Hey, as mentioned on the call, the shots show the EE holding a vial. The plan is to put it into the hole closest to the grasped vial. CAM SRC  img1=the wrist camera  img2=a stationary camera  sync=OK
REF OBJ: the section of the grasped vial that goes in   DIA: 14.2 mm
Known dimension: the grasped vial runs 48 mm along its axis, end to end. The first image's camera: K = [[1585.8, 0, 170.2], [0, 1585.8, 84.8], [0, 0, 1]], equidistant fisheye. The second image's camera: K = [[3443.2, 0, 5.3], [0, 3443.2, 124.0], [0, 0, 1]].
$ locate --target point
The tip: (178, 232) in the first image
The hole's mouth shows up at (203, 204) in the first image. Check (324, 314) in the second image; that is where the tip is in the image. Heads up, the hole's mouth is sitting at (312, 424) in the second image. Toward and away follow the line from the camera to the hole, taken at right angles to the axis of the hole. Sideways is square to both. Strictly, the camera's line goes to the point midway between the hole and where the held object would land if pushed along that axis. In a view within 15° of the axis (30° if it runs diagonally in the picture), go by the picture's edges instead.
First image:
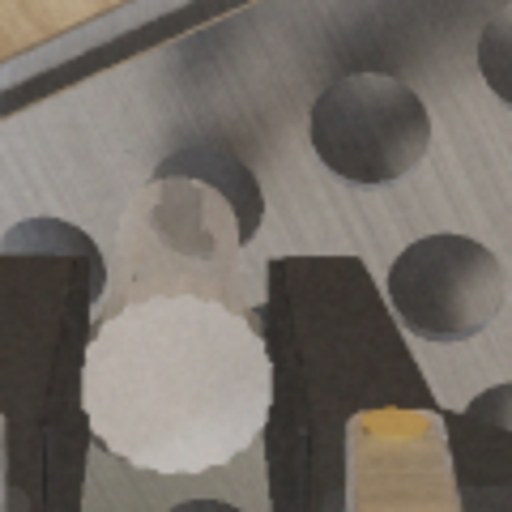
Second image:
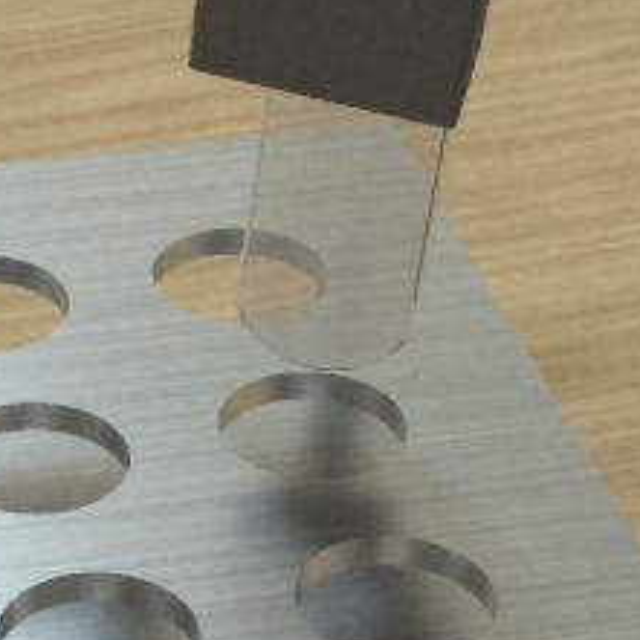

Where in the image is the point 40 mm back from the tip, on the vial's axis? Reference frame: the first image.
(177, 355)
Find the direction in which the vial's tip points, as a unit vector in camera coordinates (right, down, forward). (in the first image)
[0.01, -0.20, 0.98]
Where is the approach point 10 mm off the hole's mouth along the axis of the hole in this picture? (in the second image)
(318, 320)
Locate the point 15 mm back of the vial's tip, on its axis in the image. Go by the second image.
(347, 172)
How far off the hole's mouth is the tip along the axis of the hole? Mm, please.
9.6 mm
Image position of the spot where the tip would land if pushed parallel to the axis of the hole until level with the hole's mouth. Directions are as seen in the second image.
(318, 413)
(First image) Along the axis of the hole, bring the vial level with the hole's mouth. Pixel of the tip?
(190, 202)
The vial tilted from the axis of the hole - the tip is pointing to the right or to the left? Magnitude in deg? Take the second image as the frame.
Left, 4°
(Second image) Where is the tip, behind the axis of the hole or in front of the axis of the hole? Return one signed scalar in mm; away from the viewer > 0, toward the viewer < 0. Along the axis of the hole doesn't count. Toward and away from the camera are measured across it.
1.6
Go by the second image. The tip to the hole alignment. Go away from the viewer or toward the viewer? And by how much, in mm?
Toward, 1.6 mm
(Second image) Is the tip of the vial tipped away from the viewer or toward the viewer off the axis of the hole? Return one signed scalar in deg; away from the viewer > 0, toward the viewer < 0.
10
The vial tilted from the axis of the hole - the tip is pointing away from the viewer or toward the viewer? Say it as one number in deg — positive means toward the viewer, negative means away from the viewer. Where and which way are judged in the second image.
-10
